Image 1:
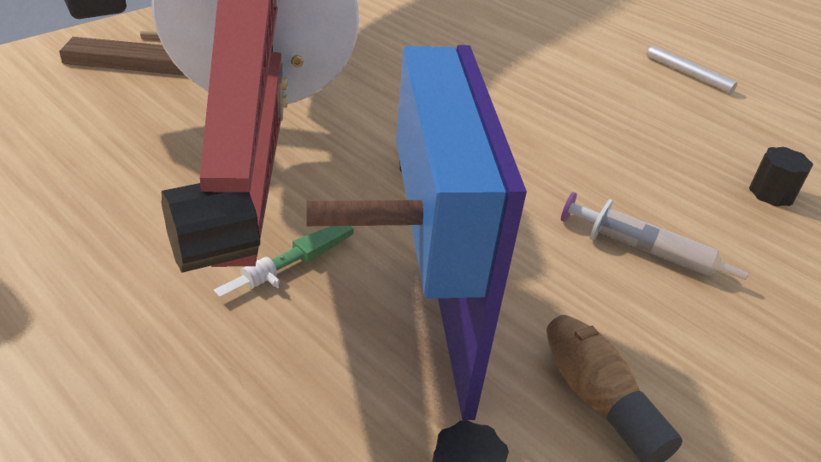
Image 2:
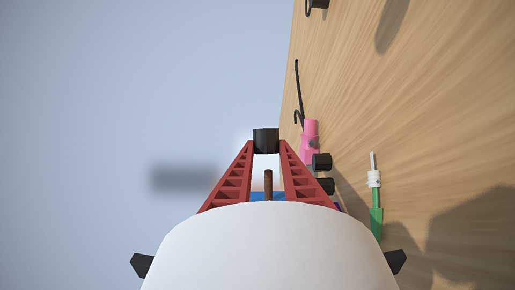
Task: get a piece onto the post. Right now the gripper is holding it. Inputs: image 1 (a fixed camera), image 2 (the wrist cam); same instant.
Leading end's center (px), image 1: [247, 214]
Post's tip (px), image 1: [306, 213]
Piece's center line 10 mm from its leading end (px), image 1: [210, 223]
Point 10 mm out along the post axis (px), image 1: [269, 214]
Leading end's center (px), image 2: [266, 153]
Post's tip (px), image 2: [268, 171]
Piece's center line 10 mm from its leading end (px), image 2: [266, 141]
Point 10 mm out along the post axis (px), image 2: [268, 160]
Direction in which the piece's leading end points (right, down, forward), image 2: [0.03, 1.00, 0.03]
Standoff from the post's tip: 15 mm
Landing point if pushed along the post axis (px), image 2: [267, 170]
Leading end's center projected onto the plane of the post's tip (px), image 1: [306, 214]

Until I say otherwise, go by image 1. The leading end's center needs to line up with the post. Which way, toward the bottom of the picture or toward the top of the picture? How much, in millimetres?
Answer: 0 mm

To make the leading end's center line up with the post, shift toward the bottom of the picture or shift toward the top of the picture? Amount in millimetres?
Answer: 0 mm

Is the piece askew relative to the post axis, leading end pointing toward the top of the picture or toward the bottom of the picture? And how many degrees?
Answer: 12° up

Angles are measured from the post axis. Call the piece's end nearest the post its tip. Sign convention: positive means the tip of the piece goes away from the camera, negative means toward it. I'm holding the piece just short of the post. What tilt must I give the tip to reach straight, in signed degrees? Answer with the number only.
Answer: -17

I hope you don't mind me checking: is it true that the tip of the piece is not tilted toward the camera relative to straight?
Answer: Yes
